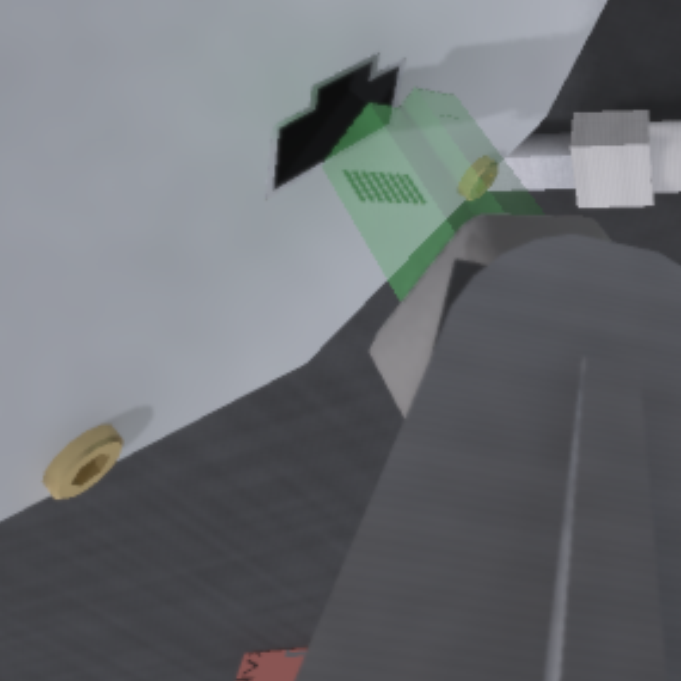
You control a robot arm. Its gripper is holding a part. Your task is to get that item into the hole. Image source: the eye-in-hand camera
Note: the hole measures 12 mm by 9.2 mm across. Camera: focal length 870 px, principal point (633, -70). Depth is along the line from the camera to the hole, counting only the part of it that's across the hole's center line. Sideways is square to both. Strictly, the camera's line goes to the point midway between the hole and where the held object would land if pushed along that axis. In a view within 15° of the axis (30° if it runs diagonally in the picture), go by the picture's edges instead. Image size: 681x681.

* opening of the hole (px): (338, 125)
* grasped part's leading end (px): (396, 139)
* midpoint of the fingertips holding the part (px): (562, 371)
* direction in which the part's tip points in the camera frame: [-0.61, -0.55, 0.57]
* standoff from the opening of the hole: 3.6 mm
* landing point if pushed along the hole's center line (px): (367, 114)
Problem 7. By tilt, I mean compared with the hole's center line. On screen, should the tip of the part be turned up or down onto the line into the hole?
down
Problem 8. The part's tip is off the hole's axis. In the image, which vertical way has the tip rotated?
Up
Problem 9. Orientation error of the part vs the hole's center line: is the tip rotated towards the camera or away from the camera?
away
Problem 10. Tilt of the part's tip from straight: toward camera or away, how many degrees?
Away, 8°
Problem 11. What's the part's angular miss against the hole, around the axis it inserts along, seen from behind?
30 degrees clockwise
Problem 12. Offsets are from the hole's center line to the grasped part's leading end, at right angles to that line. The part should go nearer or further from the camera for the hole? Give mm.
Nearer, 2.5 mm.
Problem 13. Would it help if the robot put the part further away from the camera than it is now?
No
